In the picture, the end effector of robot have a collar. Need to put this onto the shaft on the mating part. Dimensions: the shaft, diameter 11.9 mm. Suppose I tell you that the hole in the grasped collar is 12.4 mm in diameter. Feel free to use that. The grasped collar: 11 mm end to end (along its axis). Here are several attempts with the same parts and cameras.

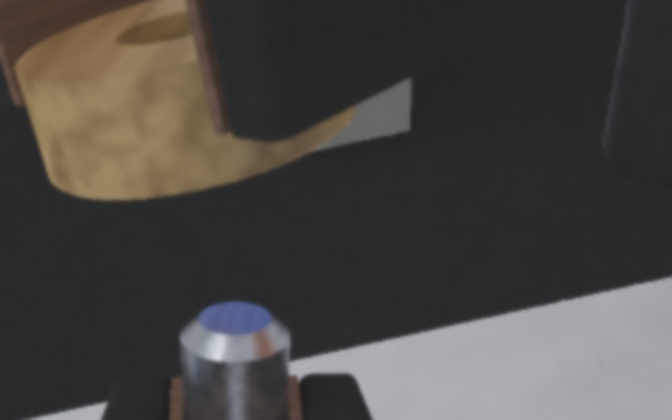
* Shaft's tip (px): (234, 318)

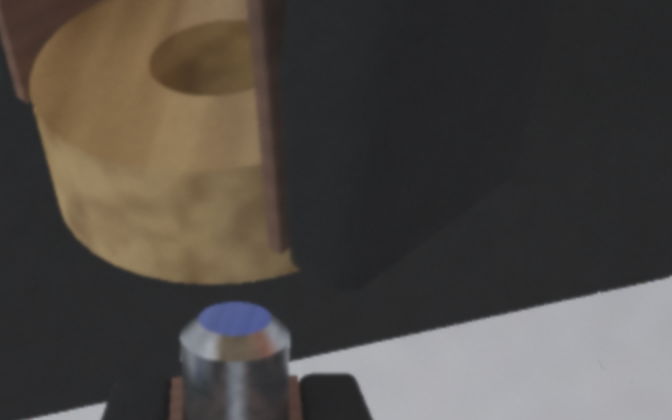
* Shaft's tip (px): (234, 318)

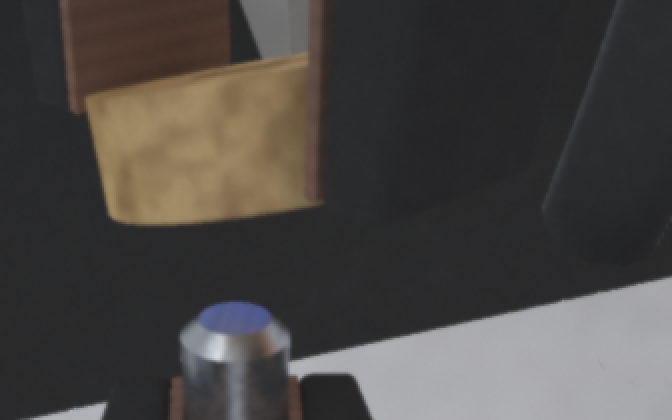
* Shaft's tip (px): (234, 318)

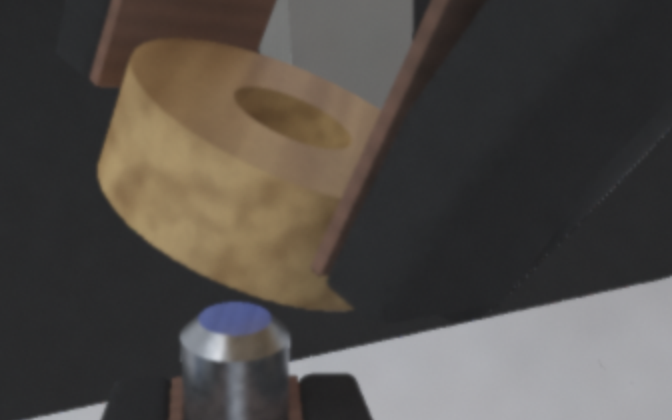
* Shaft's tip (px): (234, 318)

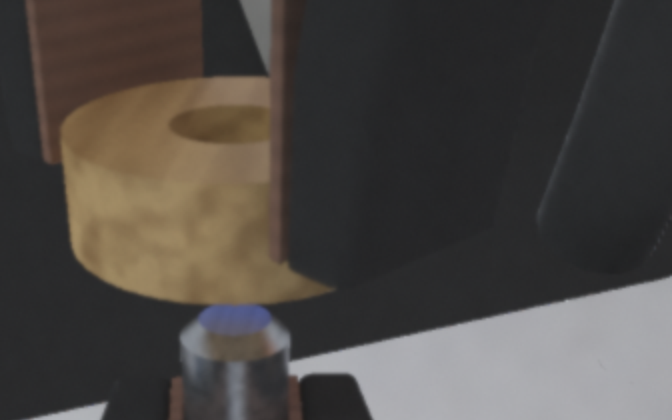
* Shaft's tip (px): (234, 318)

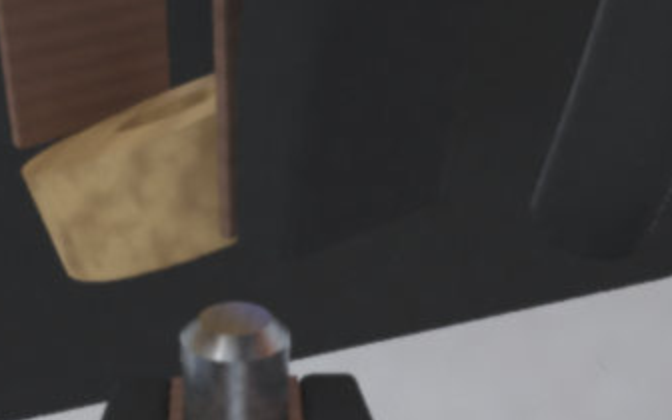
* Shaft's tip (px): (234, 318)

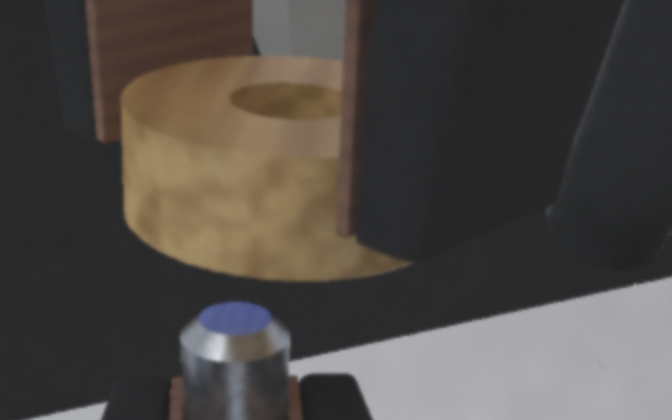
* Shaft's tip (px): (234, 318)

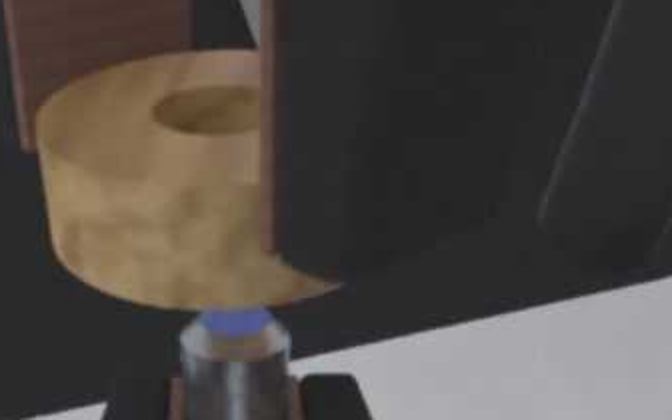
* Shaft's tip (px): (234, 318)
